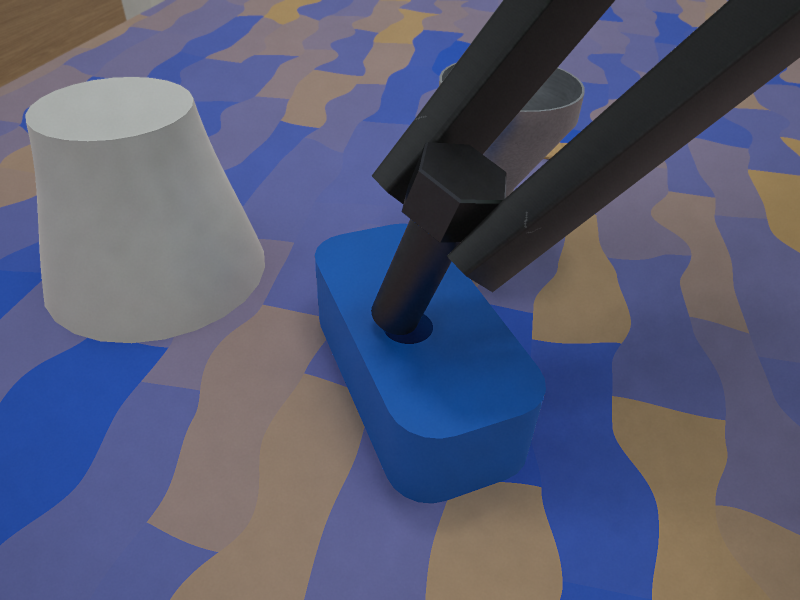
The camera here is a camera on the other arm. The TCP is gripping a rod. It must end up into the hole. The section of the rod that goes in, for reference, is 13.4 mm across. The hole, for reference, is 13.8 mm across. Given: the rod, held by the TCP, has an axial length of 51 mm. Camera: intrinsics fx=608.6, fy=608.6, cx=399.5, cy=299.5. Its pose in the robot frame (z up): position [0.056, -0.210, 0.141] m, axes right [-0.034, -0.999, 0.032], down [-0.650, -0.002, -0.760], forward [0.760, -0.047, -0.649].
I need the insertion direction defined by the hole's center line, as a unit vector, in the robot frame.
[0.00, 0.00, -1.00]

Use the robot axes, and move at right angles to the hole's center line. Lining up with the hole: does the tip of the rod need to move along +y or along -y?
-y

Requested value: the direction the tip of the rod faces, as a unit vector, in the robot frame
[0.13, 0.27, -0.95]

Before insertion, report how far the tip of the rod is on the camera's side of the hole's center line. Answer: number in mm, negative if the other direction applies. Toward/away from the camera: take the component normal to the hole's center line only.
-0.9

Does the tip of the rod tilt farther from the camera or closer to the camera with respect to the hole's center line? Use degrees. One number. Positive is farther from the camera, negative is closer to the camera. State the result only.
7

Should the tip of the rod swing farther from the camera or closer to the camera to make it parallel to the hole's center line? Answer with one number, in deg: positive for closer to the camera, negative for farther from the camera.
7

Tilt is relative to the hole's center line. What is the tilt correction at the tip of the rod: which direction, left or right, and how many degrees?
Right, 16°

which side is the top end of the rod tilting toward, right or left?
right

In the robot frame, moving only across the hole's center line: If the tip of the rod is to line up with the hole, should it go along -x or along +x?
-x

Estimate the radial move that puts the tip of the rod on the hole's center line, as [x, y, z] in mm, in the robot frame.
[-1.2, -3.9, 0.0]

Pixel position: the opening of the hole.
[407, 326]

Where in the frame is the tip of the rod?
[393, 317]

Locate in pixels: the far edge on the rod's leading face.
[395, 302]

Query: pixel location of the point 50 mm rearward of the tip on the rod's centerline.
[463, 173]

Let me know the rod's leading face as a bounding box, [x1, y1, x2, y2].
[373, 301, 413, 334]

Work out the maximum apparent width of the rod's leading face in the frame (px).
42 px

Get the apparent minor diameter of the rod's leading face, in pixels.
31 px

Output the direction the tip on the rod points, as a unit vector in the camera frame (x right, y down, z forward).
[-0.31, 0.64, 0.71]

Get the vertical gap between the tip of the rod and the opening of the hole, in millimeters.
2.2 mm

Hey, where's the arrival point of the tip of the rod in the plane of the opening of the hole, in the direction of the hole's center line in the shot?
[393, 323]
